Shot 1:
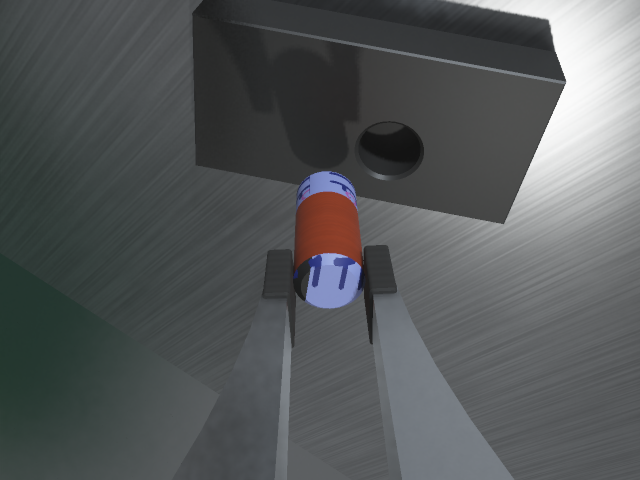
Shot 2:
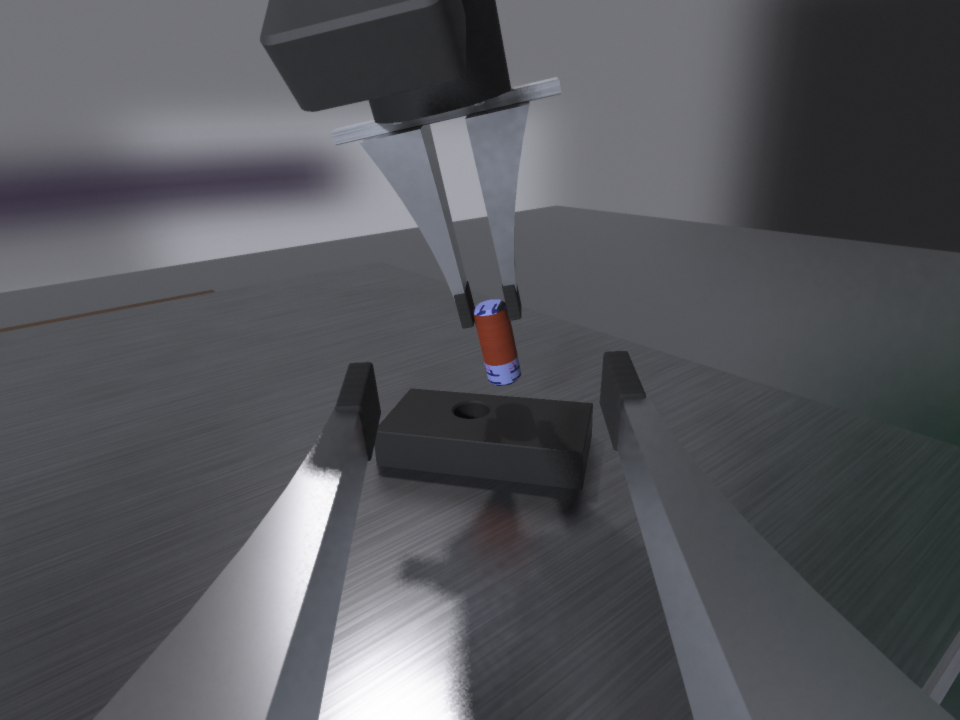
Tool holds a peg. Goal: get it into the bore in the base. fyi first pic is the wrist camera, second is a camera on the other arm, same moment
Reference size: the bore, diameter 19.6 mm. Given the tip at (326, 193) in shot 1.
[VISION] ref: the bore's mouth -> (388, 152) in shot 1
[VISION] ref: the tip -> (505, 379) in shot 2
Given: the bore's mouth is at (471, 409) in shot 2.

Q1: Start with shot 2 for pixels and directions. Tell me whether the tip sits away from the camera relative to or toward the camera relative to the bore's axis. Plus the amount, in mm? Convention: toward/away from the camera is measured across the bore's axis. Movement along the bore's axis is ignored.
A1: 5.0 mm away
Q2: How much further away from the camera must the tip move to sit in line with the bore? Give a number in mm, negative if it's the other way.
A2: -5.0
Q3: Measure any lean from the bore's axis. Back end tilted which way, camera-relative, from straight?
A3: Toward the camera.
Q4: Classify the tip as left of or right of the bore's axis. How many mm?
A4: 18.8 mm right
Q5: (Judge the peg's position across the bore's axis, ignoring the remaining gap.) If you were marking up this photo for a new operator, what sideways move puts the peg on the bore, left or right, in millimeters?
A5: Left, 18.8 mm
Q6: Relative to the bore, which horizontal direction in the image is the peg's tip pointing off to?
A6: Right
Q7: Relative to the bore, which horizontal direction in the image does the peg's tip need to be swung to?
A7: Left
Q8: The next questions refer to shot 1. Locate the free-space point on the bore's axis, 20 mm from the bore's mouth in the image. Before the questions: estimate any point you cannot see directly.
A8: (384, 189)
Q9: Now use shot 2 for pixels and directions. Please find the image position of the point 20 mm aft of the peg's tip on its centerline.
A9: (498, 346)
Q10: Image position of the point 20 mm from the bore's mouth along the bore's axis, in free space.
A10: (470, 375)
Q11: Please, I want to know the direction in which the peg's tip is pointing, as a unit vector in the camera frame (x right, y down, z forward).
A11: [0.21, 0.89, 0.41]
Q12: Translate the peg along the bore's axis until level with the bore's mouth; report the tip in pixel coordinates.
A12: (506, 403)
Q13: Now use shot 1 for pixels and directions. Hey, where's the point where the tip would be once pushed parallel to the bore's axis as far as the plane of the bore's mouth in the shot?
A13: (332, 167)
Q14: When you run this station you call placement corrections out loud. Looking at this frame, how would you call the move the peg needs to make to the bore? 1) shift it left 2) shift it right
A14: 2
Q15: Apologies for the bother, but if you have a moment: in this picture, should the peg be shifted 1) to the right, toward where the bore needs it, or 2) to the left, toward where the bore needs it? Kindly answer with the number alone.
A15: 1
